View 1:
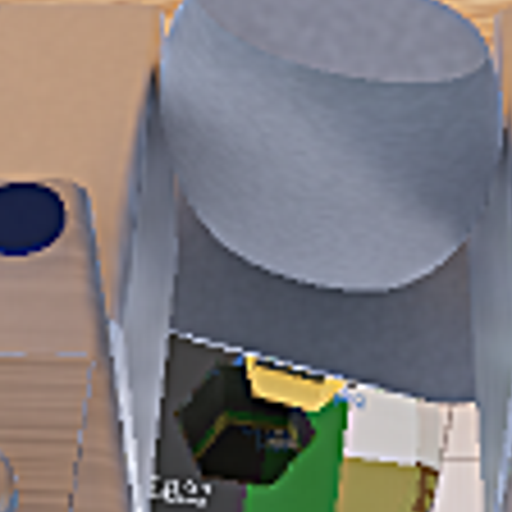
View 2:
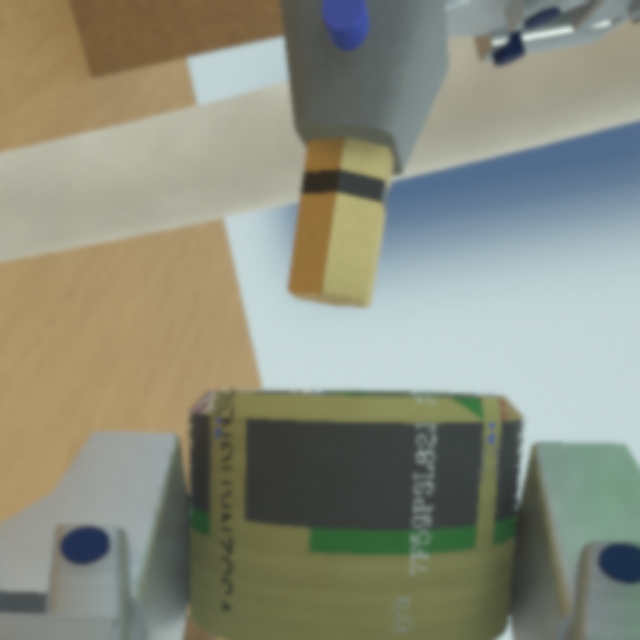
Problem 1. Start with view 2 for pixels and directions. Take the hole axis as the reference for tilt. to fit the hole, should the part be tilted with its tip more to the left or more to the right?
right

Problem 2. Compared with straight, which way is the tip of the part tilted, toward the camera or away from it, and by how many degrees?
Toward the camera, 3°

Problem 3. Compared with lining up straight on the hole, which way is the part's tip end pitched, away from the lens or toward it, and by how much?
Toward the lens, 3°

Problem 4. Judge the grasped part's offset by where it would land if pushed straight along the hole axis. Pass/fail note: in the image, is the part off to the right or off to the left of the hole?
Off to the left

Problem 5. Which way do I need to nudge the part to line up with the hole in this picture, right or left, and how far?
Right, 3 mm

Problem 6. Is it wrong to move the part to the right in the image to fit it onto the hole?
No

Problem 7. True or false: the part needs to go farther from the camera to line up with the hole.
False

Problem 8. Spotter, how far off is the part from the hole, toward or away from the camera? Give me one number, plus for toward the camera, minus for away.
-4 mm

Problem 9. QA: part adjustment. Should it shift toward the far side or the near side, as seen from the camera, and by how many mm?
Near side, 4 mm
